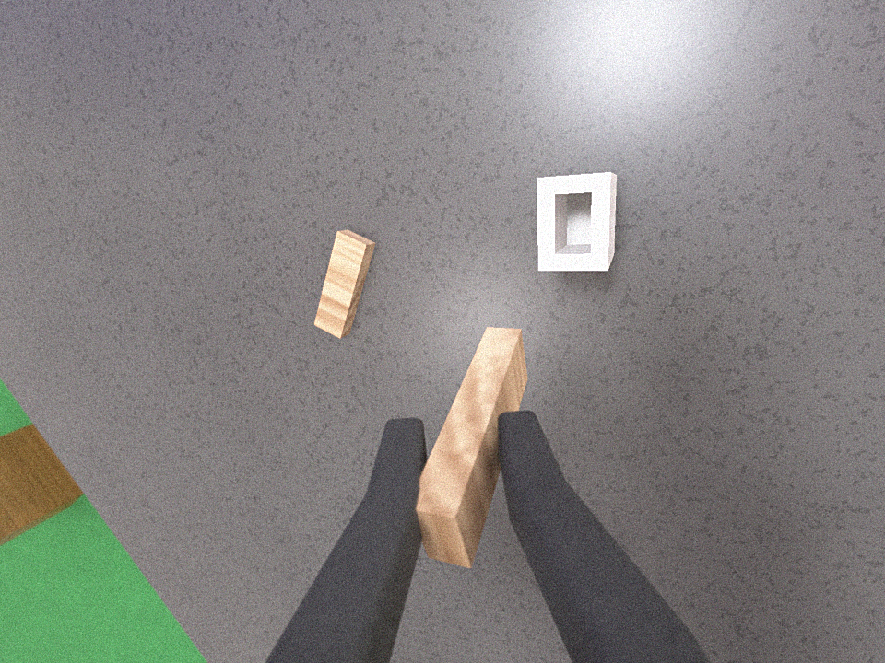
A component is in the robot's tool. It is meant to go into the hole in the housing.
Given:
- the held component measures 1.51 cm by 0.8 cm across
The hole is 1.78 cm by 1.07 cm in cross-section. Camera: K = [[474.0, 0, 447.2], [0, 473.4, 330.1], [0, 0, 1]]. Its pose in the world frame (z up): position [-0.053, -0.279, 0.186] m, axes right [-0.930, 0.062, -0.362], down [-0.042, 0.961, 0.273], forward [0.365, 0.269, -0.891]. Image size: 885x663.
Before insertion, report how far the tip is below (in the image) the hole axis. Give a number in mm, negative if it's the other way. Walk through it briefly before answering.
Tip at (507, 353), hole at (572, 224)
Gap along the axis ≈ 46.0 mm
Pushed straight in, it lands at (543, 308)
Its miss has a component of 85.5 px toward the bottom of the picture
Scale that way ≈ 3.21 px/mm
Offset = 85.5 / 3.21 = 26.6 mm
So: 26.6
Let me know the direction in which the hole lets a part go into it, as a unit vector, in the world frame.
[0.00, 0.00, -1.00]
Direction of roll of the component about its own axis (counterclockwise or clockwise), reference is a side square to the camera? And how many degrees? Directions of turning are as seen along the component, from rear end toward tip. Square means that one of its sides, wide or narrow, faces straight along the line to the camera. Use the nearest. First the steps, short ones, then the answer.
Across its tip, its midline runs from (491, 352) to (524, 354)
Square to the camera, that would run from (491, 347) to (524, 359)
So it's rolled about 22° counterclockwise
So: 22 deg counterclockwise
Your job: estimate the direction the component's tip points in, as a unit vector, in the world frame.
[-0.01, -0.36, -0.93]
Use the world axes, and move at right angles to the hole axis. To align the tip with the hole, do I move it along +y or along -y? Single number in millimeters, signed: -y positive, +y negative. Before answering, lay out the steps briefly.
Move right ≈ 7.1 mm, along [-1.00, 0.07, 0.00]
Move toward the bottom of the picture ≈ -26.6 mm, along [0.07, 1.00, 0.00]
y: 7.1 × 0.07 + -26.6 × 1.0 = -26.1 mm
So: 26.1
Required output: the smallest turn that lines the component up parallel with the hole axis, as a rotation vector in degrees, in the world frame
[21, -1, 0]
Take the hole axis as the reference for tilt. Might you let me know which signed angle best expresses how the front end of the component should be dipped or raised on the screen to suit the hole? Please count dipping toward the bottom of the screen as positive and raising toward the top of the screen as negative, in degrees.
+21°
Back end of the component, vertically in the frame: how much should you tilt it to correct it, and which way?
21°, up
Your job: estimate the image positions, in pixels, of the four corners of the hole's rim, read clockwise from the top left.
(554, 194), (591, 192), (590, 253), (554, 254)
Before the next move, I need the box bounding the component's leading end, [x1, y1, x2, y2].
[487, 326, 527, 378]
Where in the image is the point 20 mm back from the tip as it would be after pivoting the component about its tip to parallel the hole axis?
(482, 385)
